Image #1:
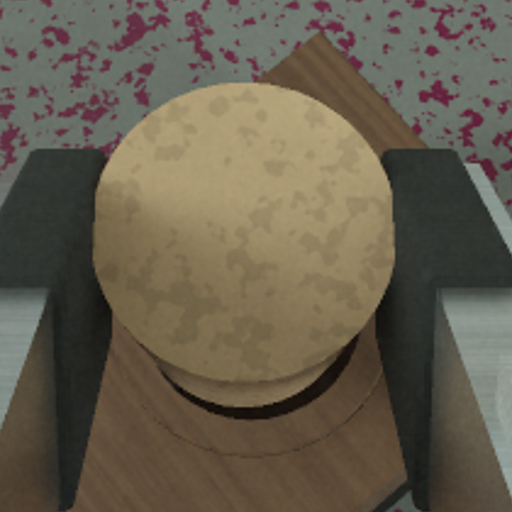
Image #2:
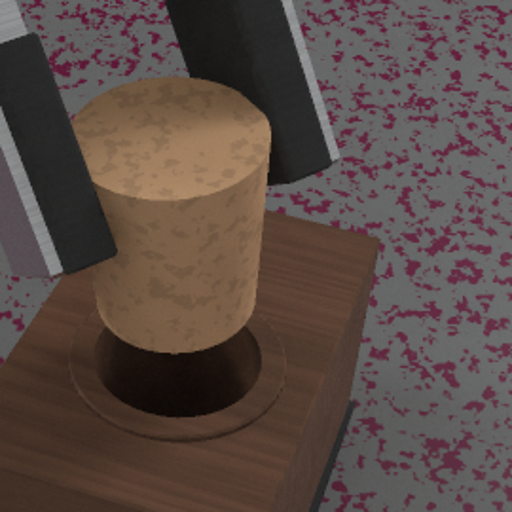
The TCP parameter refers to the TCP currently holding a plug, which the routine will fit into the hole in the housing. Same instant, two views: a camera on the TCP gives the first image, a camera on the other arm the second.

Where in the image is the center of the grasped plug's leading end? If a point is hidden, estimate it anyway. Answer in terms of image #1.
(243, 295)
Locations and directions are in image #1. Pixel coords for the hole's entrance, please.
(251, 305)
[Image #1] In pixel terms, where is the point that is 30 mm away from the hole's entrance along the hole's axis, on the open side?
(231, 248)
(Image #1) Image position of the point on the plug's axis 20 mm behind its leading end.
(243, 254)
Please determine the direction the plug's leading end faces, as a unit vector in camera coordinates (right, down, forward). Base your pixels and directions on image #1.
[0.00, 0.38, 0.93]
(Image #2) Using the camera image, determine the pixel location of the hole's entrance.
(177, 356)
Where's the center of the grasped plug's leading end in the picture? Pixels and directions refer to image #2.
(176, 296)
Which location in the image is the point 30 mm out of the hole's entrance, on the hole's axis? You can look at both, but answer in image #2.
(184, 213)
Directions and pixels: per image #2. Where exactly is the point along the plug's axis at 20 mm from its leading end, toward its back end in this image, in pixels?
(171, 199)
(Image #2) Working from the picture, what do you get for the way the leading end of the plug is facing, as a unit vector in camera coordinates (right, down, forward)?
[0.01, 0.66, 0.75]
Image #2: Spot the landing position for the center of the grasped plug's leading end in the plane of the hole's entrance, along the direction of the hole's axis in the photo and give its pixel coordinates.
(173, 351)
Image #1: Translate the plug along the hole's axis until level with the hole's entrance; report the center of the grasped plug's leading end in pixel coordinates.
(251, 316)
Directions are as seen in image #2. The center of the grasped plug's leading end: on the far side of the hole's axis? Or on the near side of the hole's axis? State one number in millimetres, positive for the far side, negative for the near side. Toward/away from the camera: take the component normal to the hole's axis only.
1.2
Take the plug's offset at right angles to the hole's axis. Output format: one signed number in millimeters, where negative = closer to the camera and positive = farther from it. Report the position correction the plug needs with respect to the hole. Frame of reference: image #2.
-1.2
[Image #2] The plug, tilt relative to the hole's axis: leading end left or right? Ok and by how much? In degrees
right, 3.7°
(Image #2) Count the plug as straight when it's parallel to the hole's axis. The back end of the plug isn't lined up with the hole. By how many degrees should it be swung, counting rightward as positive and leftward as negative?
+3.7°
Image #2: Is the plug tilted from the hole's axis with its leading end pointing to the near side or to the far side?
far side
